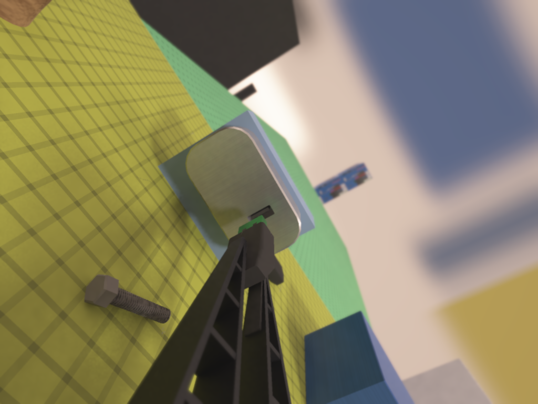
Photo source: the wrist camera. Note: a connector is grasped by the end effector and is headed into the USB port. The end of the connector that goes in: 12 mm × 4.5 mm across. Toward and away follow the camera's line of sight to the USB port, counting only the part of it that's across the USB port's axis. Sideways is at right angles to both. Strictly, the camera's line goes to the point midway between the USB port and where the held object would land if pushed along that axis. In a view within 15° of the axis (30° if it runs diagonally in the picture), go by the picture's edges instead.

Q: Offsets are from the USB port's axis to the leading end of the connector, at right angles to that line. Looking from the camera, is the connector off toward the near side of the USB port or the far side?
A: Far side

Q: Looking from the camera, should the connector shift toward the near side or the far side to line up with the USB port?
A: Near side

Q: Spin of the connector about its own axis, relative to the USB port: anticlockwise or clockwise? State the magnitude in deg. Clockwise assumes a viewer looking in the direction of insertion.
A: 0 degrees

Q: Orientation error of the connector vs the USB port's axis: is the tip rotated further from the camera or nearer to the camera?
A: Nearer

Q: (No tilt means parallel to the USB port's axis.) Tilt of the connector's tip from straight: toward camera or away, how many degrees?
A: Toward, 7°

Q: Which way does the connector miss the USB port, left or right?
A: left

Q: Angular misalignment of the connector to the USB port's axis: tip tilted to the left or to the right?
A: Left

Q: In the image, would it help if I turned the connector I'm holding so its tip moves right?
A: Yes
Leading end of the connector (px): (252, 224)
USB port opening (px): (260, 215)
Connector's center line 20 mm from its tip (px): (250, 249)
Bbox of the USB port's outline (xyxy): [246, 204, 274, 226]
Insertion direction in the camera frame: [0.09, -0.24, 0.97]
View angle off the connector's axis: 27 degrees
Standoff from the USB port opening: 10 mm
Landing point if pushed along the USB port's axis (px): (255, 218)
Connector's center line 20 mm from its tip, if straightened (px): (245, 241)
